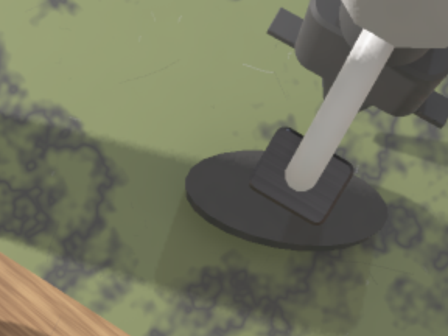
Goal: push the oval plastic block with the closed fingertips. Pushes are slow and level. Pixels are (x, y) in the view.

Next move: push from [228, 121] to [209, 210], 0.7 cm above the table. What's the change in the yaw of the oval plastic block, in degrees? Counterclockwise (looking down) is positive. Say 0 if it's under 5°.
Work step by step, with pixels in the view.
In the view, it goes mostly down.
The center of mass is at [284, 201].
The push's line passes left of the center of mass.
Pushing down, left of the center of mass, turns it counterclockwise.
Answer: 30
